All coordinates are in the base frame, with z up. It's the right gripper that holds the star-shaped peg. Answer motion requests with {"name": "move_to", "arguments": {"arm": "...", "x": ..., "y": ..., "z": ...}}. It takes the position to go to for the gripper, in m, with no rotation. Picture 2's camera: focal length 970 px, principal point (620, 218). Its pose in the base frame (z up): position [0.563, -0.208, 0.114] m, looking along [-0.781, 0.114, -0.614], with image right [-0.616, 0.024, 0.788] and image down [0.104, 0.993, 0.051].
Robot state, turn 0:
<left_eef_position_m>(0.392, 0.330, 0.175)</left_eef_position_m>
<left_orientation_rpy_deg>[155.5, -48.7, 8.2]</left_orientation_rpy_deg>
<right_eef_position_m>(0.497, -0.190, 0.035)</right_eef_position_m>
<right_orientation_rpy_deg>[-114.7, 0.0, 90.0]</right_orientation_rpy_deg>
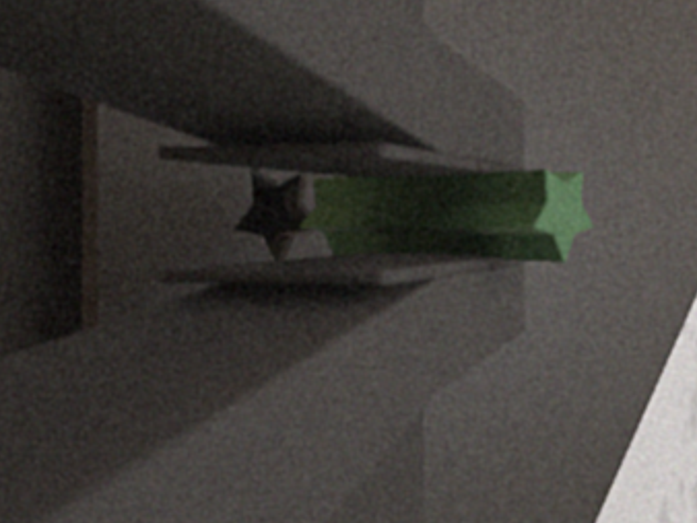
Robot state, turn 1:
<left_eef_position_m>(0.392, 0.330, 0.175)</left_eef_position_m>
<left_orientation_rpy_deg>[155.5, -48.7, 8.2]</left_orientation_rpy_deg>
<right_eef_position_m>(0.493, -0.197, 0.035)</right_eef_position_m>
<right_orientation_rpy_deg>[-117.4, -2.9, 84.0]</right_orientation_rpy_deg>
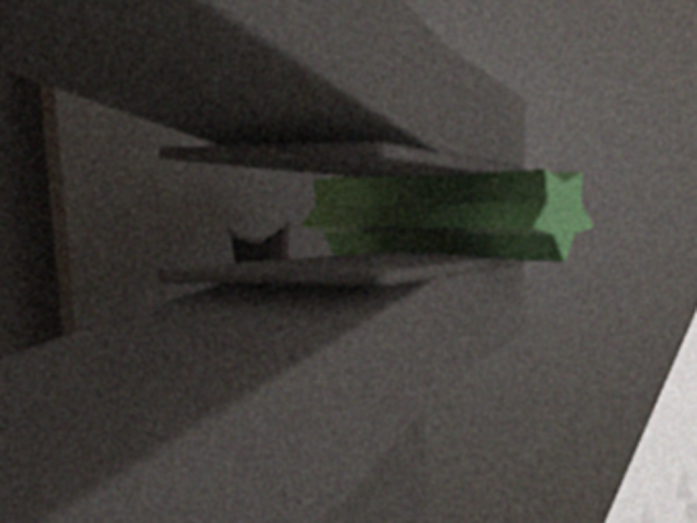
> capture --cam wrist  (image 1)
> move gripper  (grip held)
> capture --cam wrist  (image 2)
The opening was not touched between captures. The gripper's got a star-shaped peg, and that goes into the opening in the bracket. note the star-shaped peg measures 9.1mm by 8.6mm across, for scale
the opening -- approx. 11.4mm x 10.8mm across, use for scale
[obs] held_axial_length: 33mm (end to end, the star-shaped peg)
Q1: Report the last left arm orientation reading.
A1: [155.5, -48.7, 8.2]
